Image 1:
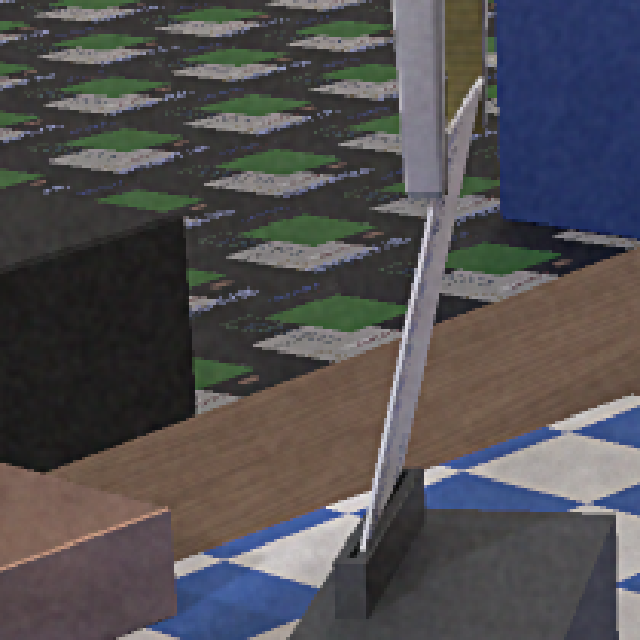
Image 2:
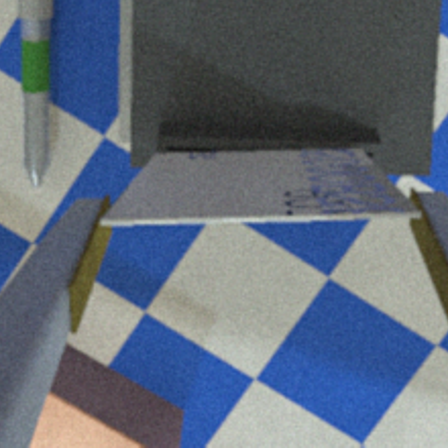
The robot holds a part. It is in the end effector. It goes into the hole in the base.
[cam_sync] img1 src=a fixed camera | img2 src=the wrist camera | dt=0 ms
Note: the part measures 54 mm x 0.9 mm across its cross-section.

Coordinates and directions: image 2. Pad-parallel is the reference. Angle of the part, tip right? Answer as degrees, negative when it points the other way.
0

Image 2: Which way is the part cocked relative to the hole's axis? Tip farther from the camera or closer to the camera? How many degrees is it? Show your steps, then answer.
Tip at [258, 152]
50 mm back along its center line: [259, 183]
If it were straight, that would be at [259, 239]
The difference has a component of 52.9 px closer to the camera
At about 4.56 px/mm, that's 52.9 / 4.56 = 11.6 mm
Its back end leans asin(11.6 / 50) = 13° that way, so its tip points farther from the camera
Answer: 13° farther

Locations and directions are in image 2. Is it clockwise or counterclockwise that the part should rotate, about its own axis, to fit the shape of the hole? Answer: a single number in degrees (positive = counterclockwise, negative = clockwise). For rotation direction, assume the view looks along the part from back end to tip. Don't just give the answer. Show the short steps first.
Across its tip, its midline runs from [161, 155] to [355, 150]
Matched to the hole, that would run from [161, 149] to [355, 155]
So it's rolled about 3° counterclockwise
Answer: -3

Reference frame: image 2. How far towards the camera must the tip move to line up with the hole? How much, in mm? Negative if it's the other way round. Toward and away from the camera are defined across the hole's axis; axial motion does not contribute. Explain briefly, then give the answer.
Image 2: tip at [258, 152], hole at [269, 152]
Image 1: tip at [382, 506], hole at [379, 512]
Let g be the gap along the axis, d the offset away from image 2's camera, and s the offset to the right in image 2
s ≈ -2.9 mm
In image 2 it looks -0.1 mm out along the axis: 0.35 g + 0.94 d + 0.02 s = -0.1
In image 1 it looks 1.2 mm out along the axis: 0.95 g + 0.05 d - 0.32 s = 1.2
Solving: g = 0.3 mm, d = -0.2 mm
Answer: -0.2

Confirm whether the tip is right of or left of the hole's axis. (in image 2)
left

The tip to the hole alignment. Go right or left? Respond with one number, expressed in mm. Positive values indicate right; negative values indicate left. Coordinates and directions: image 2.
2.9
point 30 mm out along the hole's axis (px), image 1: [373, 372]
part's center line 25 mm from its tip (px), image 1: [405, 393]
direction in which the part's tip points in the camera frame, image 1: [-0.21, 0.90, 0.38]
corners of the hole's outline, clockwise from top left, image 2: [169, 146], [368, 152], [368, 157], [169, 151]
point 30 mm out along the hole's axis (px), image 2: [271, 199]
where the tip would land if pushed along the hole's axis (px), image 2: [258, 152]
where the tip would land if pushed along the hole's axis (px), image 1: [382, 508]

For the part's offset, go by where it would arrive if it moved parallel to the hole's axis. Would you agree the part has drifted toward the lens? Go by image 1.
No

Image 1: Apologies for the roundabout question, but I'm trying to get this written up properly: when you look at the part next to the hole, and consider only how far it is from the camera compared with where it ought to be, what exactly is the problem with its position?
It's too far from the camera
